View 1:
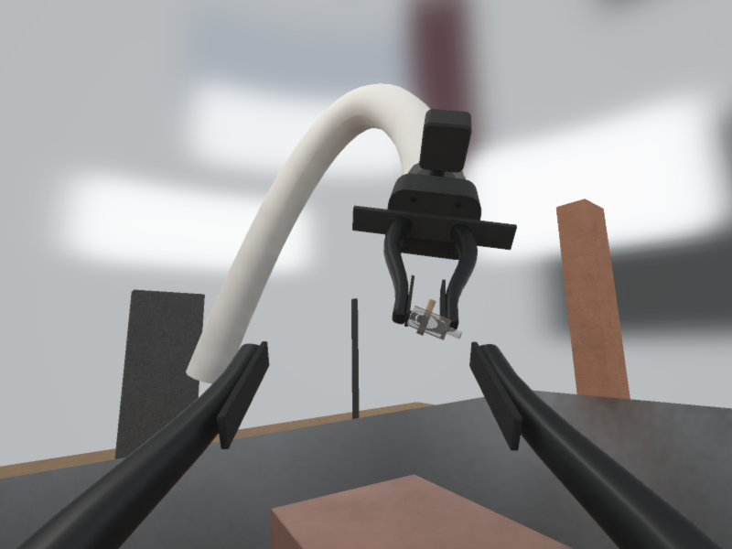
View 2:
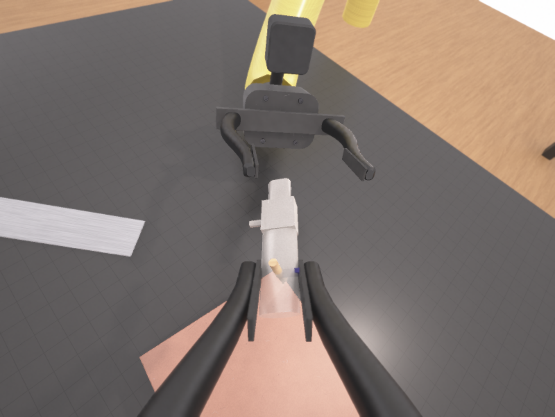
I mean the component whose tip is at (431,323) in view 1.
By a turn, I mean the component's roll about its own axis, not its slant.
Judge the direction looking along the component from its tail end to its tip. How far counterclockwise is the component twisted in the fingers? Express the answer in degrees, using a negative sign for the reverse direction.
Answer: 13.7
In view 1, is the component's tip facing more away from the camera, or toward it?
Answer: Toward
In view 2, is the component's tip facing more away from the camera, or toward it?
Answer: Away
